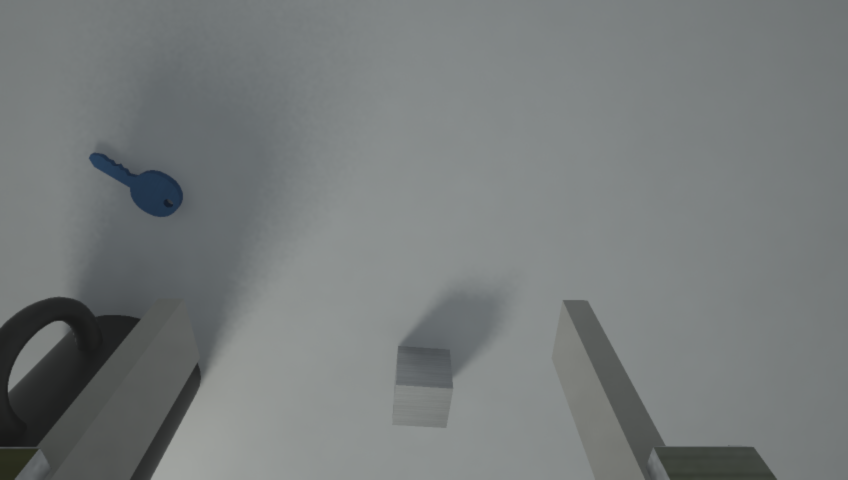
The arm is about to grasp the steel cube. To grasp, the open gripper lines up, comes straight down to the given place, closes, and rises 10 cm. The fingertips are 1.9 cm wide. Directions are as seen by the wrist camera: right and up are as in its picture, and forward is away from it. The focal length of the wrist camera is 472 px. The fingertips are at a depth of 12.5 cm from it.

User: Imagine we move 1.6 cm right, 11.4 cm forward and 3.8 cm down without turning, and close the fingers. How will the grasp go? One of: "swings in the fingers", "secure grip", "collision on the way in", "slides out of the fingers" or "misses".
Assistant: secure grip

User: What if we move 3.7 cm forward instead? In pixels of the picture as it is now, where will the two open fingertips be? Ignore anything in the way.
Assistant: (247, 305) and (525, 306)

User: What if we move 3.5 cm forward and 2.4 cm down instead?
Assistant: (245, 376) and (526, 376)
